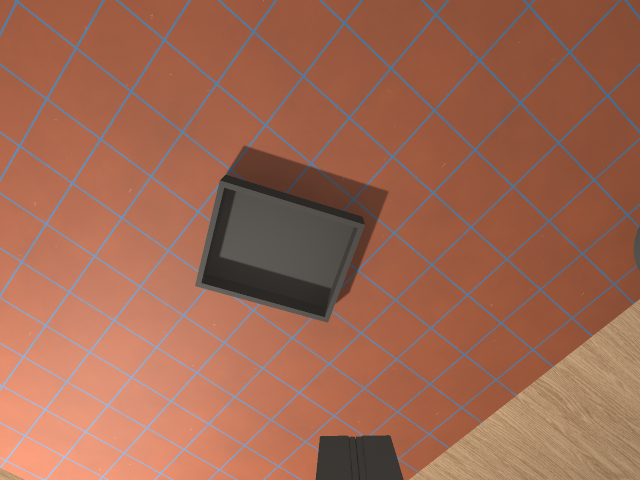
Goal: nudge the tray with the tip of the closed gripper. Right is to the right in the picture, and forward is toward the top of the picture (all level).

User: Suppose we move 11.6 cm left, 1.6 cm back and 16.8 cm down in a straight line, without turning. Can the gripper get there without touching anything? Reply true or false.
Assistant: true
